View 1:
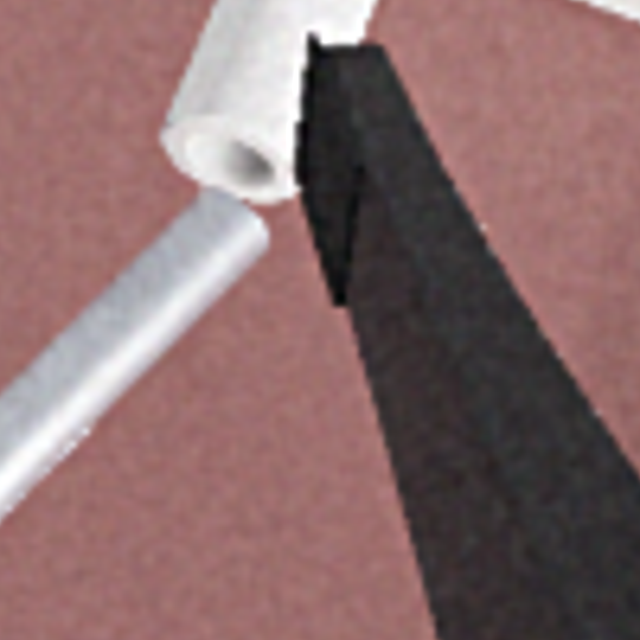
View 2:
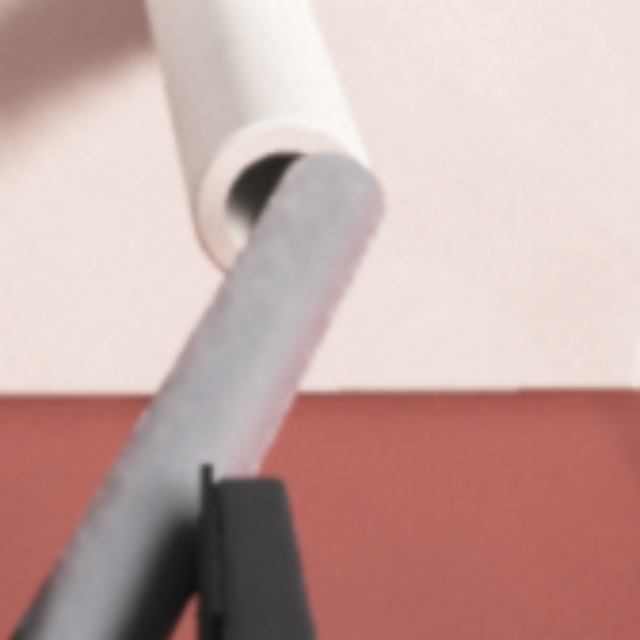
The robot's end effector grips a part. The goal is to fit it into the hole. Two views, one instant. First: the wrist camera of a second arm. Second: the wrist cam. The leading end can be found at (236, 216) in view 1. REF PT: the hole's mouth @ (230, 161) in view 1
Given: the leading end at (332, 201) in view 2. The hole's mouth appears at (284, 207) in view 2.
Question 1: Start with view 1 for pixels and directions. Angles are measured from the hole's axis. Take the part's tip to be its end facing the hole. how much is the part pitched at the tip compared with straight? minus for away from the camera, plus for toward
+5°

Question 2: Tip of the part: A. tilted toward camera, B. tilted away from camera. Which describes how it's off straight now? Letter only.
A

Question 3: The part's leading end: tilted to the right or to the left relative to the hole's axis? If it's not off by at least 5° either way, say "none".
Right

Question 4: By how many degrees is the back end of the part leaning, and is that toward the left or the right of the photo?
21°, toward the left.

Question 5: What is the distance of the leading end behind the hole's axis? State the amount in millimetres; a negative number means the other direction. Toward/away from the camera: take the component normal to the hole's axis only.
-3

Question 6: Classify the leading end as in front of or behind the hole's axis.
In front

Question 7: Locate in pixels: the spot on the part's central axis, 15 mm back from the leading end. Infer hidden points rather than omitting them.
(117, 336)

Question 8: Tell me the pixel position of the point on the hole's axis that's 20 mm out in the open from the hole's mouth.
(150, 356)

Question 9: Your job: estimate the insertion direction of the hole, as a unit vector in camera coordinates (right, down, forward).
[0.41, -0.80, 0.44]

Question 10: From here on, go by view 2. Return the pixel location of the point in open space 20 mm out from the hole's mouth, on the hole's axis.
(321, 331)

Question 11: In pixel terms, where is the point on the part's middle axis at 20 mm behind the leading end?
(253, 345)

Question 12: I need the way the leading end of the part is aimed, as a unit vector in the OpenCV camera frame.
[0.33, -0.53, 0.78]

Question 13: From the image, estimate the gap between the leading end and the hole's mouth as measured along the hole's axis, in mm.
6

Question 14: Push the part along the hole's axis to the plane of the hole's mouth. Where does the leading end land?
(320, 165)

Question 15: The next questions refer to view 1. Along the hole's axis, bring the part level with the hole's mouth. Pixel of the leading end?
(261, 155)
